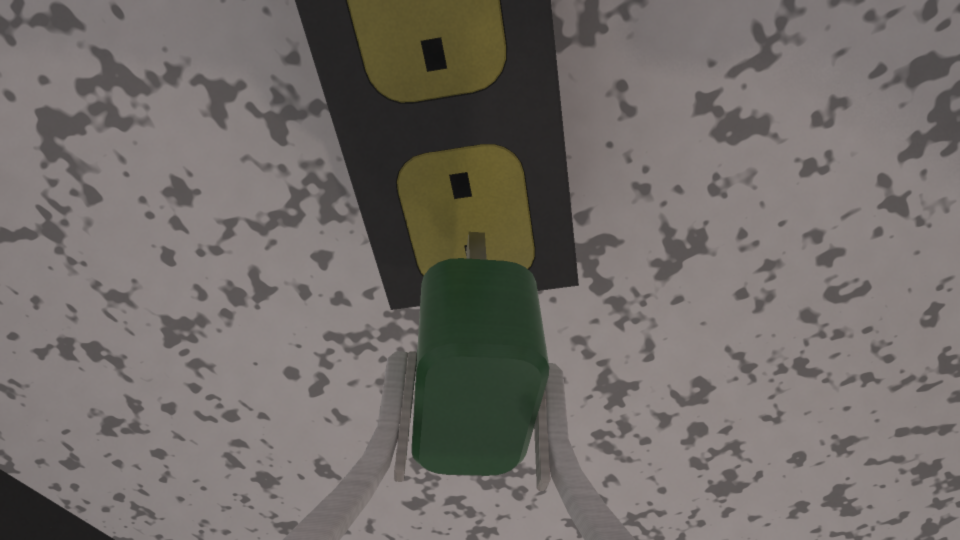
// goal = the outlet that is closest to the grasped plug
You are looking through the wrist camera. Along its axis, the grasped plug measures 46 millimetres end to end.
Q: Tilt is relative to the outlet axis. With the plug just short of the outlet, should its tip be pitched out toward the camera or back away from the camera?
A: Back away from the camera
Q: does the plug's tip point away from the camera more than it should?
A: no
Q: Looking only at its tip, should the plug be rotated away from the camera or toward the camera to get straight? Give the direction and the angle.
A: Away from the camera, 8°
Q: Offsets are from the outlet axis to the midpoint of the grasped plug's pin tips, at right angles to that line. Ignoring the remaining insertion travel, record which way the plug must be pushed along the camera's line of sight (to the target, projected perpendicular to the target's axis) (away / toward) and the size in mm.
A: Toward, 6.9 mm
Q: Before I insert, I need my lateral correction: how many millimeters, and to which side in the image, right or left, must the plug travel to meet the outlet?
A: 1.6 mm, left
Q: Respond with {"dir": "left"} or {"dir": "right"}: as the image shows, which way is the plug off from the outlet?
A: {"dir": "right"}
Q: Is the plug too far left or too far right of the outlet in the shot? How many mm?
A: Right, 1.6 mm
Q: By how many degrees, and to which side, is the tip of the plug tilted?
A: 3° to the left
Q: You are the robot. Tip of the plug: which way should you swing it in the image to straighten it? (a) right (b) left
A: a
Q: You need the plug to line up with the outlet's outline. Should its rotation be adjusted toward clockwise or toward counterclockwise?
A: It should be adjusted toward counterclockwise.
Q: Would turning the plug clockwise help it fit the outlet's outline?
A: No.
